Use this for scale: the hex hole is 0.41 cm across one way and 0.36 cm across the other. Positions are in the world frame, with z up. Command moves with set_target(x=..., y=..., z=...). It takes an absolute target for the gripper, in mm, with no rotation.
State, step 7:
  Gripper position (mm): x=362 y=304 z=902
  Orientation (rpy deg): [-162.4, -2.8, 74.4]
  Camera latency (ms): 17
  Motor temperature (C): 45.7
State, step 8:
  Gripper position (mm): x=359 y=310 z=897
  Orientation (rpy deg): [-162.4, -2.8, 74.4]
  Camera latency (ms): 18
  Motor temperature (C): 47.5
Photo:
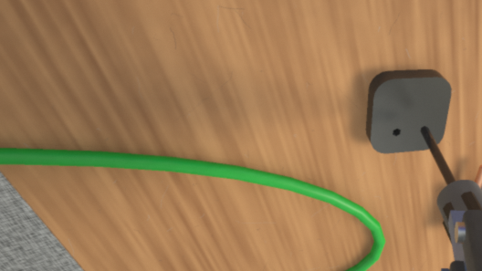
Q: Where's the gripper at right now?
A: x=359 y=310 z=897

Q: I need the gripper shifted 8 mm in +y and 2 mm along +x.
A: set_target(x=361, y=318, z=897)
